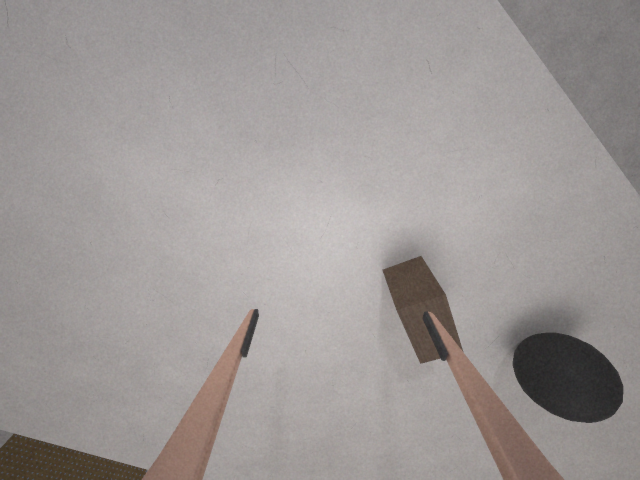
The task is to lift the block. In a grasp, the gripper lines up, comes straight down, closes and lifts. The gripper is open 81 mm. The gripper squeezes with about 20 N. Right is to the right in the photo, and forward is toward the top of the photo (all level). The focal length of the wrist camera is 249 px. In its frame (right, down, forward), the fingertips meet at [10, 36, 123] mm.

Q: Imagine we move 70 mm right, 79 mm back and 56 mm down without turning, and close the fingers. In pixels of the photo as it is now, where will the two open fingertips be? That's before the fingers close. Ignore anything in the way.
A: [367, 332] and [464, 334]

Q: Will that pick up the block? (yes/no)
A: no
